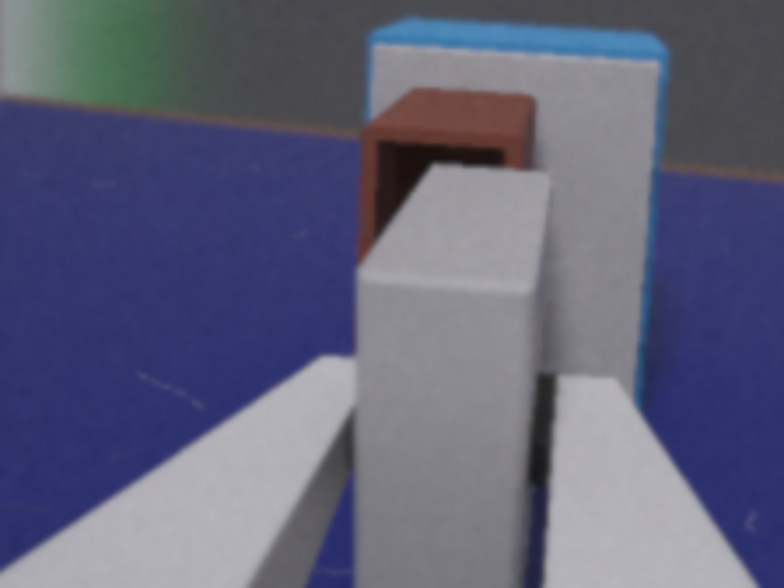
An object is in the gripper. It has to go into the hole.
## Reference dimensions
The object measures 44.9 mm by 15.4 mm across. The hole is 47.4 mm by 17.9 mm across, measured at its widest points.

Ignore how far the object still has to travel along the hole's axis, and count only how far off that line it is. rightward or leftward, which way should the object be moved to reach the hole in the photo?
leftward

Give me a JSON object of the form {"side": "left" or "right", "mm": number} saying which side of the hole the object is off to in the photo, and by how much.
{"side": "right", "mm": 8}

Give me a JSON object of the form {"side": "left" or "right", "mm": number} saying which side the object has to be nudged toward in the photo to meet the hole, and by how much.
{"side": "left", "mm": 8}
